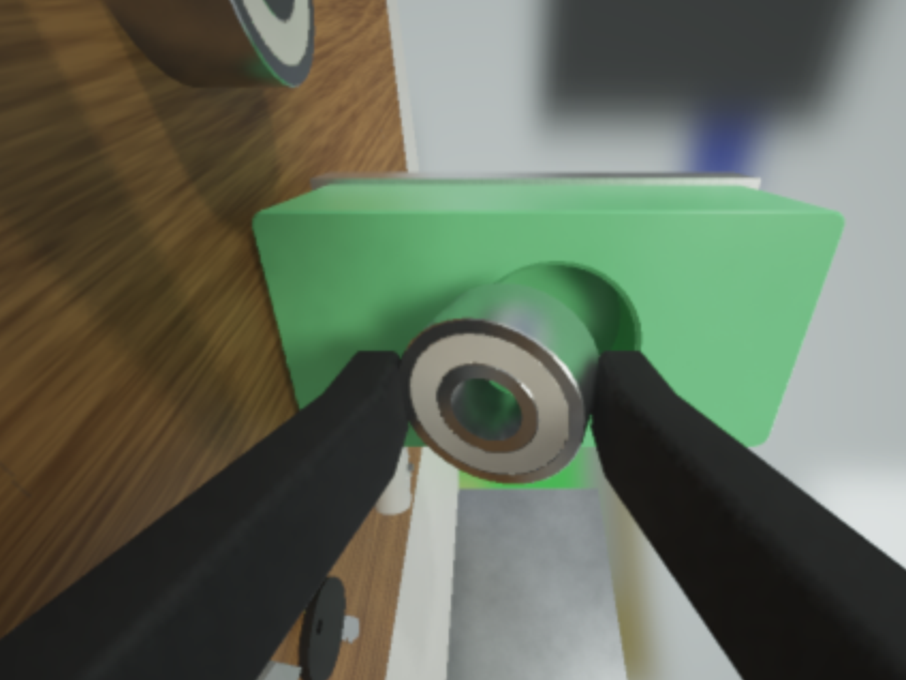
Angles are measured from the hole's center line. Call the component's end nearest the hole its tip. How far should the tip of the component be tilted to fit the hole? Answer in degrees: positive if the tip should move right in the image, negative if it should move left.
-19.7°

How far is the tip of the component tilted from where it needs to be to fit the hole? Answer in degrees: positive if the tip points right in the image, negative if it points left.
+19.7°

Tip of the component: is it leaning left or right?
Right.

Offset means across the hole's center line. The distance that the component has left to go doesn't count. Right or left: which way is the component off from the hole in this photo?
It's off to the left.

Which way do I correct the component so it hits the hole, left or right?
right
